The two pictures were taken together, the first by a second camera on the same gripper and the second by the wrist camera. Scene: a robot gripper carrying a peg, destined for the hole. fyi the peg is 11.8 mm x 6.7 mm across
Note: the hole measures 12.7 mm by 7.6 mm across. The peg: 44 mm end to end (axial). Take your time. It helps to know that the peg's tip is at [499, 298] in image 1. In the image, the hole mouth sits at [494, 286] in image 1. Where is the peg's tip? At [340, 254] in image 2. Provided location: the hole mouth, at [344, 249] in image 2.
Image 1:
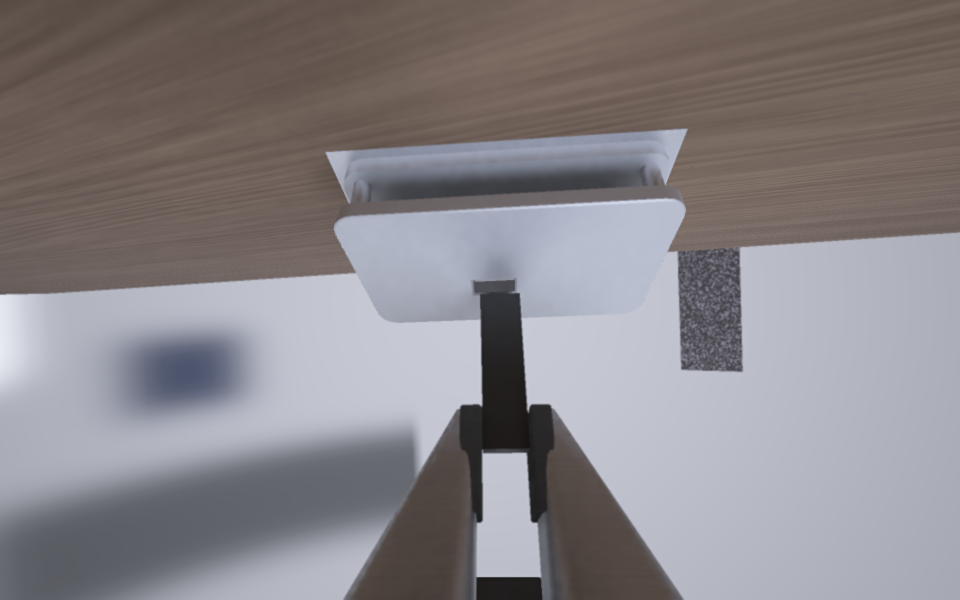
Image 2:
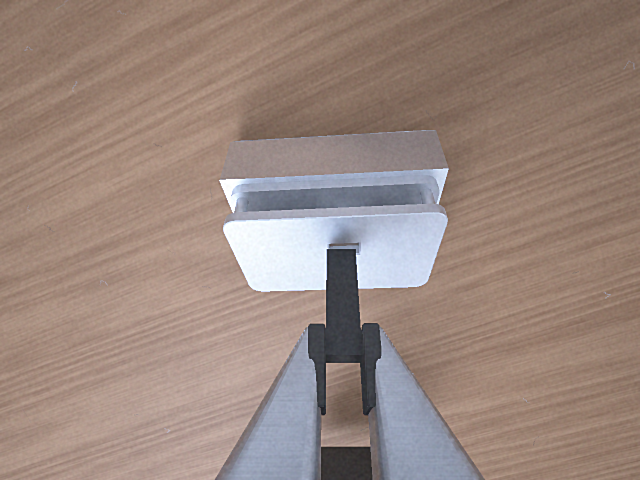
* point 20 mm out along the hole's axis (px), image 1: [496, 346]
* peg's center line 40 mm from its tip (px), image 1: [505, 434]
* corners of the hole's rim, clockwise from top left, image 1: [472, 280], [515, 279], [515, 292], [474, 294]
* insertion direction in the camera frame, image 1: [-0.01, -0.85, 0.52]
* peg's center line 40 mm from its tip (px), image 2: [343, 346]
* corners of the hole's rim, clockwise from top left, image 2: [328, 244], [359, 243], [359, 254], [329, 255]
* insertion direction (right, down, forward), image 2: [0.01, -0.79, 0.61]
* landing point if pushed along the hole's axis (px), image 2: [340, 247]
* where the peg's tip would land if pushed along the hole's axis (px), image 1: [499, 289]

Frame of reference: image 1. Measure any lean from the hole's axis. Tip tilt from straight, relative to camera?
3° toward the camera.

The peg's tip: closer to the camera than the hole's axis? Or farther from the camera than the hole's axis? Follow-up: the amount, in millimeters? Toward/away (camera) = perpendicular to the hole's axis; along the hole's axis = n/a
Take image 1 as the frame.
farther, 1 mm

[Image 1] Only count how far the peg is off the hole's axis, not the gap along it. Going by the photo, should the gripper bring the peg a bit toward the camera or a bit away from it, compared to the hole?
A bit toward the camera, 1 mm.

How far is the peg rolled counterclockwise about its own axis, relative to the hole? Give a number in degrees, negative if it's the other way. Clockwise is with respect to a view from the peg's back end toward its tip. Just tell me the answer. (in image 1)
-3

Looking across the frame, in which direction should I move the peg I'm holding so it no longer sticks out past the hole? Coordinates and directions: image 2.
To the right.

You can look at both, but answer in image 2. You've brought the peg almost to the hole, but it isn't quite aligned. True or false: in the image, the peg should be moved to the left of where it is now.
False
